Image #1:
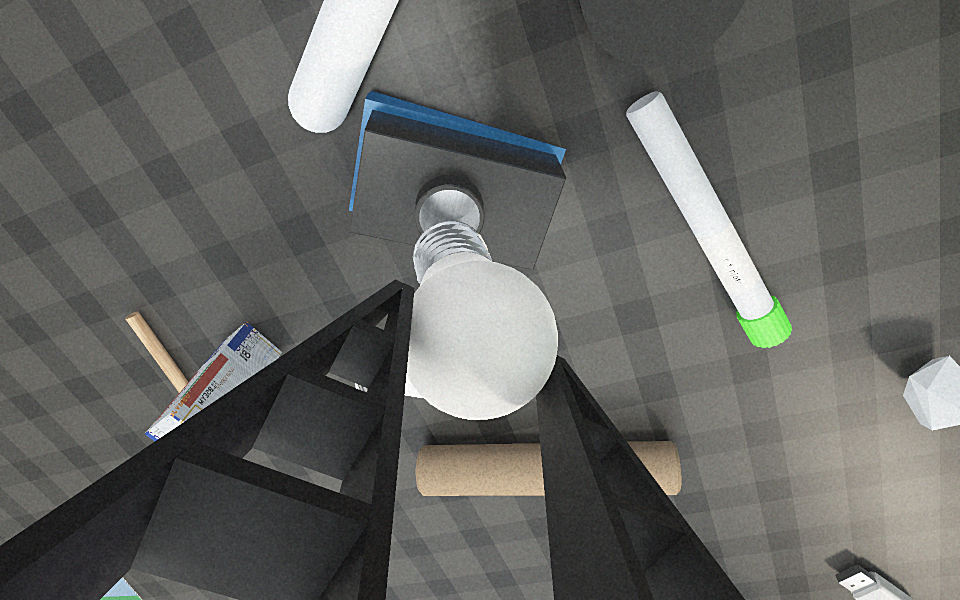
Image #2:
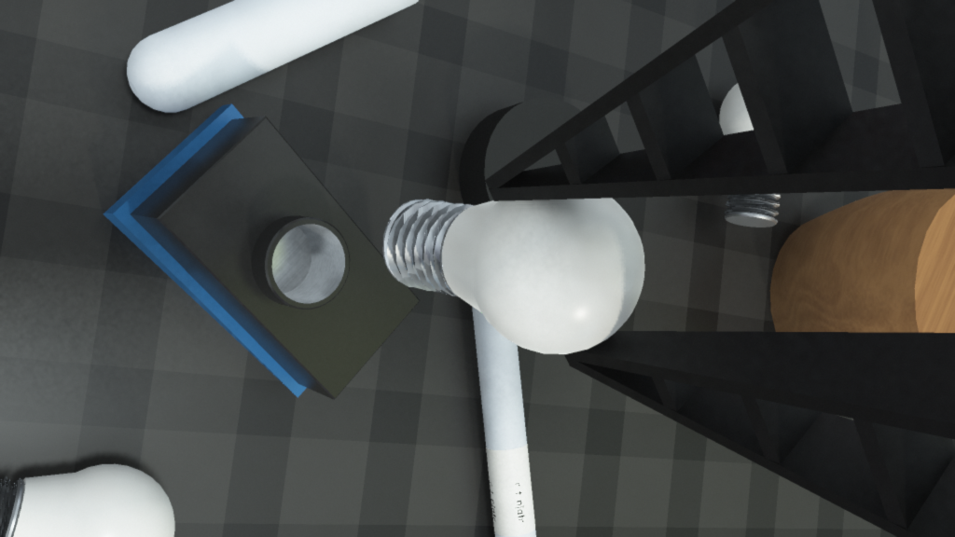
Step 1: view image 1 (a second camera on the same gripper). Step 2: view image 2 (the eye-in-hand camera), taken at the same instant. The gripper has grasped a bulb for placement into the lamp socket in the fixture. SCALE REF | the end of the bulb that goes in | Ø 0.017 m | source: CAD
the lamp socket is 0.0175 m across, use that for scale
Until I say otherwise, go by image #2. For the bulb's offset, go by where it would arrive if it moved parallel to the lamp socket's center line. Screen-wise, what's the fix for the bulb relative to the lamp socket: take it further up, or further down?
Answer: Take it further down on the screen.
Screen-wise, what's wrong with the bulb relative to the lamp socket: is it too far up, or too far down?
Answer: It's too far up on the screen.
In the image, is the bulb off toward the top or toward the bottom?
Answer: Top
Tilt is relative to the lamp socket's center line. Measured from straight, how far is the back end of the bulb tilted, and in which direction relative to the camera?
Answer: 8.7°, away from the camera
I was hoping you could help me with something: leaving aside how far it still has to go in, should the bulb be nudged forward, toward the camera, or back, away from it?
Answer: forward
